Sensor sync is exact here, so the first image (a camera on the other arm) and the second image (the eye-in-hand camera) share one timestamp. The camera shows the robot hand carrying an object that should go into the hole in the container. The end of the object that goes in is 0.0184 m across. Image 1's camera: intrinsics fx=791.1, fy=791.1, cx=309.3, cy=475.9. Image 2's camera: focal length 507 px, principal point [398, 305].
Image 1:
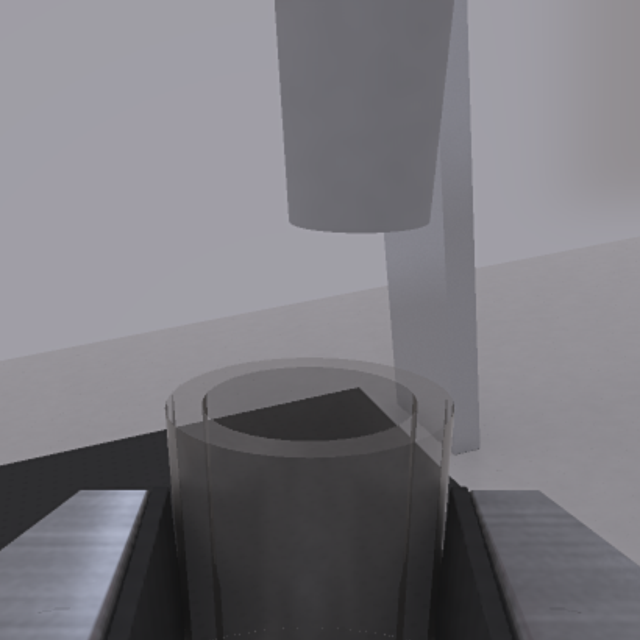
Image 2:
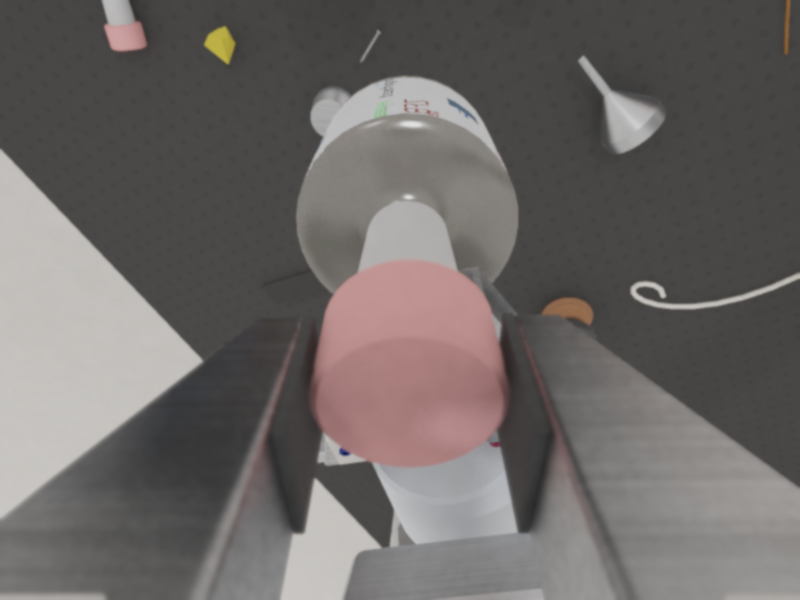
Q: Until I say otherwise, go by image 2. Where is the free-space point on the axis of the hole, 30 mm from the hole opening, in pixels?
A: [409, 407]

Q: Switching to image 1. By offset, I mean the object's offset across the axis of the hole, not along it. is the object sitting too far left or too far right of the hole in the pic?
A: too far right

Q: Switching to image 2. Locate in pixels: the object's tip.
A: [407, 238]

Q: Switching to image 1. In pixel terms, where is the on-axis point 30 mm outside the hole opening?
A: [309, 9]

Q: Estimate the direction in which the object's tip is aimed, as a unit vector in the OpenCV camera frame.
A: [0.01, 0.89, 0.45]

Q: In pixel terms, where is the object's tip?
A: [359, 220]

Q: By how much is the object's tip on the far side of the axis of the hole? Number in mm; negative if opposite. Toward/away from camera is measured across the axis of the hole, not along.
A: 28.3

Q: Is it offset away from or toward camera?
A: Away

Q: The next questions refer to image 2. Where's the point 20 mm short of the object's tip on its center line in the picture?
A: [407, 294]

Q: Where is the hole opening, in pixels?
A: [408, 320]

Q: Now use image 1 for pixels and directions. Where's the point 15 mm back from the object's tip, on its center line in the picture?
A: [362, 74]

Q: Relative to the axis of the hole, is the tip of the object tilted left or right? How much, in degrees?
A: 0 deg

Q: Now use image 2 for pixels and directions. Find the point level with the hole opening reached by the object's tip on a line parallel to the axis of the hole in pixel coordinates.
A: [407, 214]

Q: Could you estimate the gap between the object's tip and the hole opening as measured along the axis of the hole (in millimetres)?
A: 11.6

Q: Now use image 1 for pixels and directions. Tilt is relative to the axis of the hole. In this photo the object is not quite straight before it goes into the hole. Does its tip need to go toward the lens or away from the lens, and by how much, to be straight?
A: Toward the lens, 2°

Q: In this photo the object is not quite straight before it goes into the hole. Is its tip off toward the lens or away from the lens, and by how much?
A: Away from the lens, 2°

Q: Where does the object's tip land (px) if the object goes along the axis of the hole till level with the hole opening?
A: [356, 320]

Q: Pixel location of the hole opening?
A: [309, 399]

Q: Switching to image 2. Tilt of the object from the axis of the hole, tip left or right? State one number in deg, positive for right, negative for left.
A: 0
